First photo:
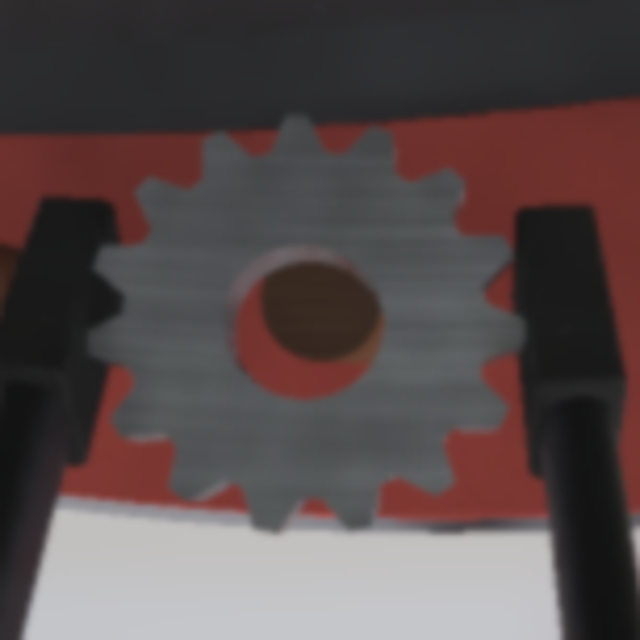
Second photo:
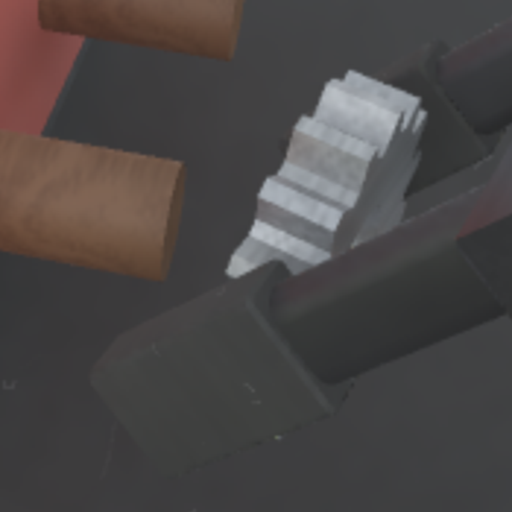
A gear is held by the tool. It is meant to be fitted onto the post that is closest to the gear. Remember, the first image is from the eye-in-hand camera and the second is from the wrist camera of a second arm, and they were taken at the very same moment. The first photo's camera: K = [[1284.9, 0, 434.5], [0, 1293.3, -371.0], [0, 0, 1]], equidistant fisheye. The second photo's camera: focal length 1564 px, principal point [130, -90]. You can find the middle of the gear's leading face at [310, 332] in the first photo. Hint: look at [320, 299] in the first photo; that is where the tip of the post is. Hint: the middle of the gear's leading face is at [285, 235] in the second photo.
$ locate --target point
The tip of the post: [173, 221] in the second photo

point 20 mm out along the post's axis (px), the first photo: [243, 284]
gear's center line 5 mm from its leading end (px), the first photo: [306, 326]
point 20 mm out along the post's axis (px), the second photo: [347, 254]
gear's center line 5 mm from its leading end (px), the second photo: [326, 255]
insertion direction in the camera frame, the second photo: [-0.97, -0.15, 0.17]
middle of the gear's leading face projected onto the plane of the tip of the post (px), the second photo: [169, 214]
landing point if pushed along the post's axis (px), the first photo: [355, 336]
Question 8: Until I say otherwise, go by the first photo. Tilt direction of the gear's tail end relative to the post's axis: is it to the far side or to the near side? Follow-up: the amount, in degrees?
16° to the near side
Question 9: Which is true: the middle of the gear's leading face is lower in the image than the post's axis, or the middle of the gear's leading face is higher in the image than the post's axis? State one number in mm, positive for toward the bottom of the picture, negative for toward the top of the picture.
3.5
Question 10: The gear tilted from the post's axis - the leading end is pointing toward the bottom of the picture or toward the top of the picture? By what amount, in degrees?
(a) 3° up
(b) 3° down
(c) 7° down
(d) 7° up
c
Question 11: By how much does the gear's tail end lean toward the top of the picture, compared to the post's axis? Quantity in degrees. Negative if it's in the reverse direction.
7
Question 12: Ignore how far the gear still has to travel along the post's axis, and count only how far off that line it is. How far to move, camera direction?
4.4 mm away from the camera.
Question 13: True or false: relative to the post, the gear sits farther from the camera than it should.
False
